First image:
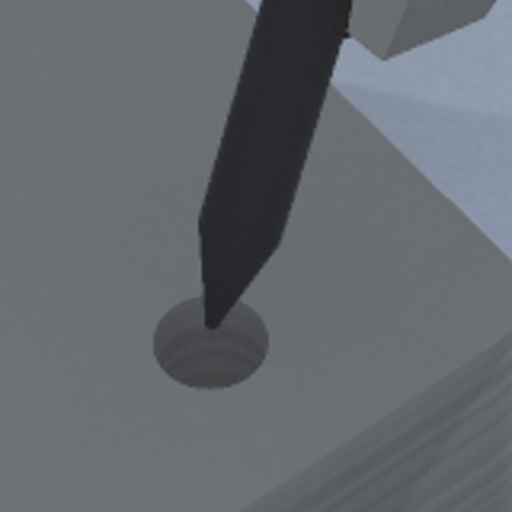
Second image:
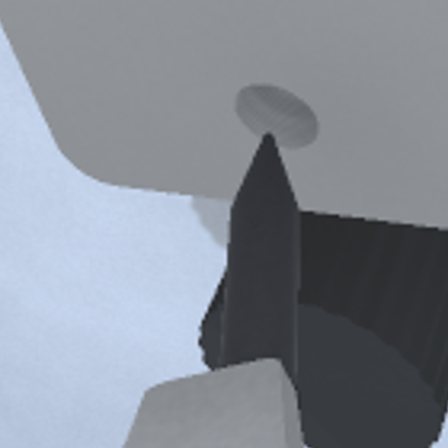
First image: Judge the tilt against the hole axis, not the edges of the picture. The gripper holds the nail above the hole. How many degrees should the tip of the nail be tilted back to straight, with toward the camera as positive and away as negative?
-13°
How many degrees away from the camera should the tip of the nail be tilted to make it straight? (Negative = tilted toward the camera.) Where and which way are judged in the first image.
13°
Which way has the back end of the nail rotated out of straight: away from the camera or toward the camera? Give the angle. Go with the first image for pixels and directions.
Away from the camera, 13°
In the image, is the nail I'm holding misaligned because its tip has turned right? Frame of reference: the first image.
No
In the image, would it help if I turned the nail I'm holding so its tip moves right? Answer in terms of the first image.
Yes
